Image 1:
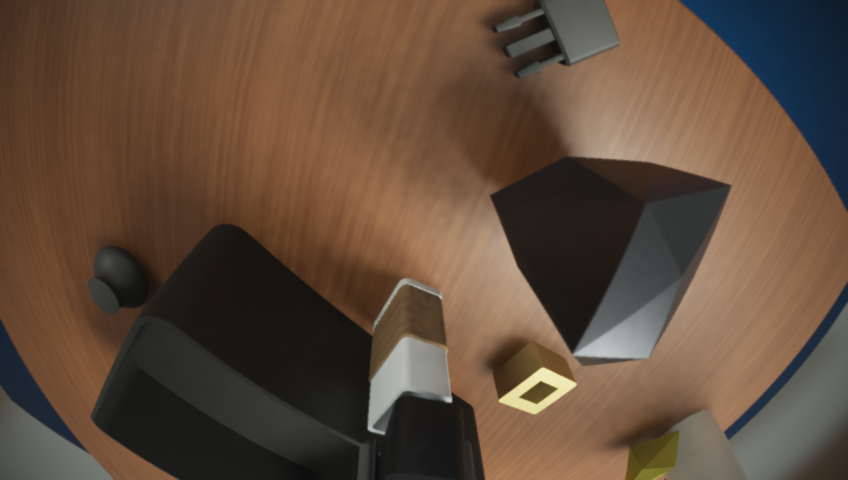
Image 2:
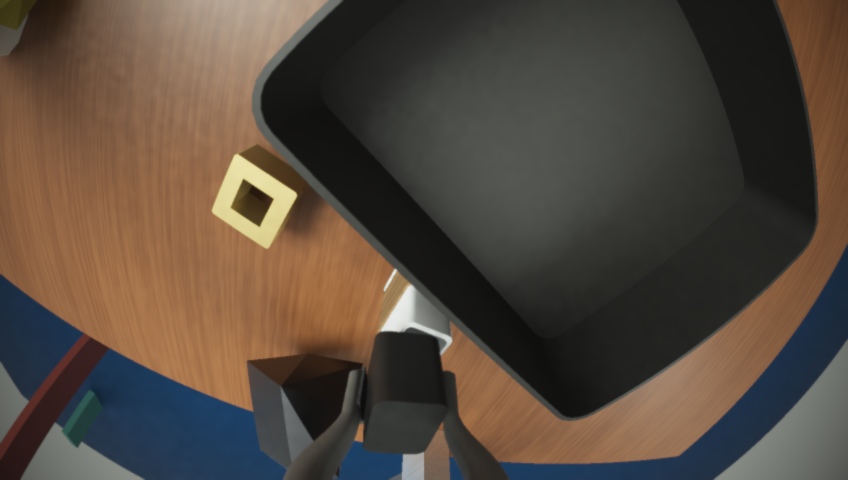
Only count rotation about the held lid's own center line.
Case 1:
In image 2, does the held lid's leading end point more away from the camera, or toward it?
Away

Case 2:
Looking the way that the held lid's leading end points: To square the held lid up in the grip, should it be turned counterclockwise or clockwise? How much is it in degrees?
Counterclockwise, 13 degrees
